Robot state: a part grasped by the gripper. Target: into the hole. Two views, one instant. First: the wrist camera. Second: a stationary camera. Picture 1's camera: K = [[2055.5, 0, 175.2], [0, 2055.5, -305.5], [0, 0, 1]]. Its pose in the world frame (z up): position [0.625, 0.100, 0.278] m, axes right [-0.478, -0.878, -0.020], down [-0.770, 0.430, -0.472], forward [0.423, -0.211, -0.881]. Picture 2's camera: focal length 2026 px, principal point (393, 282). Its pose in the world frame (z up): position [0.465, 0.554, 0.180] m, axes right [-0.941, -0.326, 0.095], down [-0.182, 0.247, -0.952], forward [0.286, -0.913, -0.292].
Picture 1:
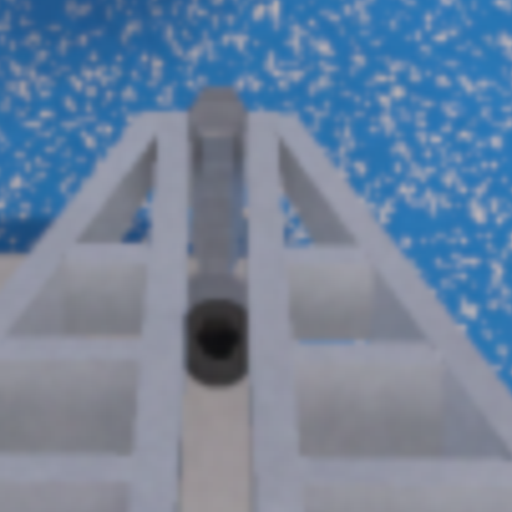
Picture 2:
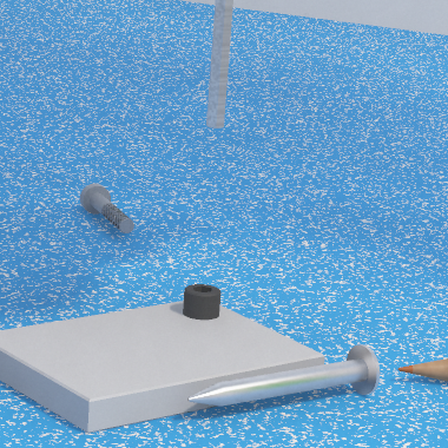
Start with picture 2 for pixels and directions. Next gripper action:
It's lined up and straight, so slide it straight in.
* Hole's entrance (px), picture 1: (218, 337)
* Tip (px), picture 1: (217, 256)
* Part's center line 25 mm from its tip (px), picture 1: (217, 195)
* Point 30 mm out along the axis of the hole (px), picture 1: (217, 284)
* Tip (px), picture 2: (214, 126)
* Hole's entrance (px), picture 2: (202, 289)
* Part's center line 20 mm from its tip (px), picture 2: (220, 51)
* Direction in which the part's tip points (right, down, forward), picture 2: [-0.10, 0.95, 0.29]
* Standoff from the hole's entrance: 44.7 mm
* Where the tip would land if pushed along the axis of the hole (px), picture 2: (203, 289)
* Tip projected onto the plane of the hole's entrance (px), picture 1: (217, 340)
